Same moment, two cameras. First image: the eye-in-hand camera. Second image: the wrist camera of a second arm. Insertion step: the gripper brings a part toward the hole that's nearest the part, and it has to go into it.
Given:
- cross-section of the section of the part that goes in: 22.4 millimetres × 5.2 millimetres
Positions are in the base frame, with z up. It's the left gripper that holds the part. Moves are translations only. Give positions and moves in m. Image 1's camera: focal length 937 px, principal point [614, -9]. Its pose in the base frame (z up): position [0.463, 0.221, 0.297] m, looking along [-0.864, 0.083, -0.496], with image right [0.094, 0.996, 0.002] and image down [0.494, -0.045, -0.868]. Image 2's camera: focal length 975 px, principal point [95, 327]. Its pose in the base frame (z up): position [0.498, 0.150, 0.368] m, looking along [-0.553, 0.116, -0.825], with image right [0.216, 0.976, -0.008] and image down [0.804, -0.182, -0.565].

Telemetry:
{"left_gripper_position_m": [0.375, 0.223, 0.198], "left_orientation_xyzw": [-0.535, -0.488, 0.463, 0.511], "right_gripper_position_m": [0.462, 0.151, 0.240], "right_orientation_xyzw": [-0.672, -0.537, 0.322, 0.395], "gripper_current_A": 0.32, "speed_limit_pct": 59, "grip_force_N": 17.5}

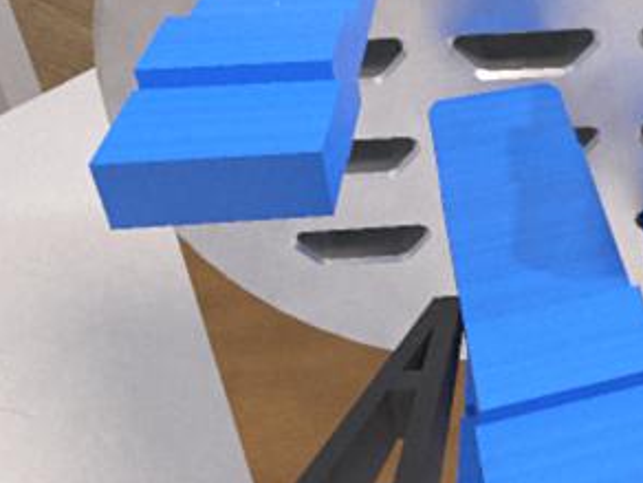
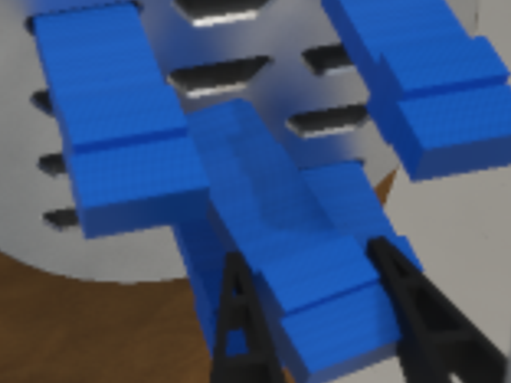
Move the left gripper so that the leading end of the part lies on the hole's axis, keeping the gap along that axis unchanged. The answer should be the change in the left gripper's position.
[0.000, 0.006, 0.005]
